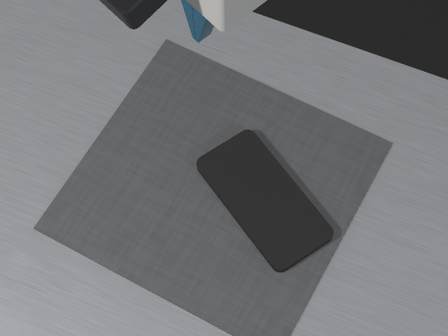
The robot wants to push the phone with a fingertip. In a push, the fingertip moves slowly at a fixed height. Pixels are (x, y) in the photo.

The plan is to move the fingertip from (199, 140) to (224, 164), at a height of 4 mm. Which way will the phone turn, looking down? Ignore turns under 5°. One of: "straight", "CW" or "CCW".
straight
